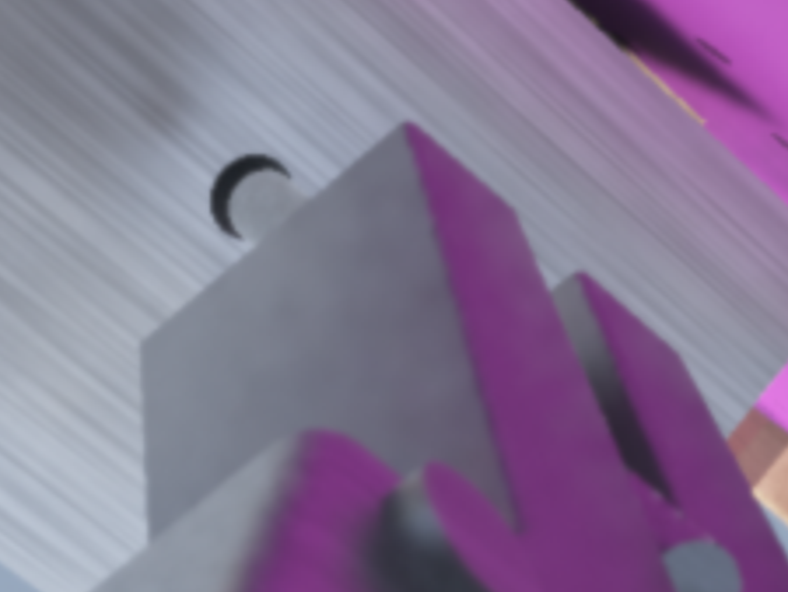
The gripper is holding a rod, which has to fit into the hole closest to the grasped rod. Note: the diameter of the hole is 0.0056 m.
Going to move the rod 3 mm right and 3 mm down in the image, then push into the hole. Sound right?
Yes. It's already straight, so go ahead.
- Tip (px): (263, 205)
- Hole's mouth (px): (252, 197)
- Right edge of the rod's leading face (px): (297, 202)
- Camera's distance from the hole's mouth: 13.0 cm
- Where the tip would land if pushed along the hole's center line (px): (209, 155)
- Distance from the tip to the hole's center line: 4 mm
